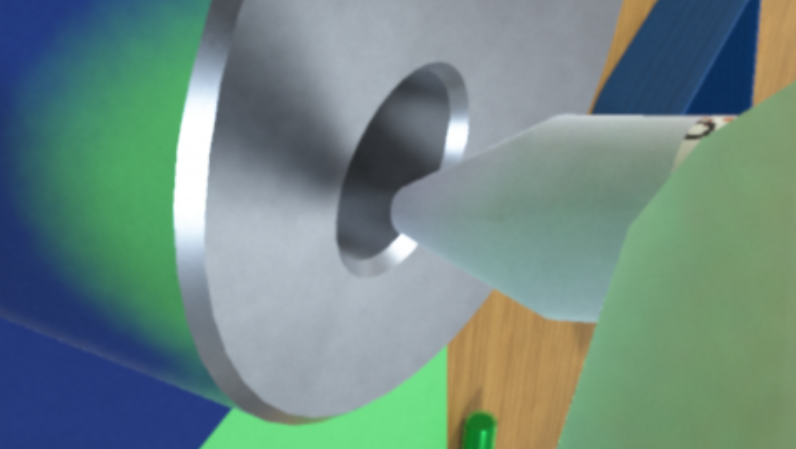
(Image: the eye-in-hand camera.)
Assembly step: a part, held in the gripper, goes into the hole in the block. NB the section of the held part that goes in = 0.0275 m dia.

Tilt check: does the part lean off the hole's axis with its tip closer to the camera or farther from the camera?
Farther

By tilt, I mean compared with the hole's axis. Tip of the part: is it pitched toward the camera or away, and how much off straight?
Away, 15°

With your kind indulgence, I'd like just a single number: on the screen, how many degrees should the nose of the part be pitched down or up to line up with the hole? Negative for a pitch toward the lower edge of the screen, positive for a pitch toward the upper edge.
+16°

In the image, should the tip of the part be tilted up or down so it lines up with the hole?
up

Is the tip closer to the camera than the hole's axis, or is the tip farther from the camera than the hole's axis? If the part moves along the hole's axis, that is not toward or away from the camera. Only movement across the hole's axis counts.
Closer
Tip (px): (407, 211)
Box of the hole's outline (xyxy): [345, 75, 461, 265]
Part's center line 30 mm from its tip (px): (599, 218)
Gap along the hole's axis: 5 mm
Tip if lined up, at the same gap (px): (439, 182)
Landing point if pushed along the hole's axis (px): (373, 198)
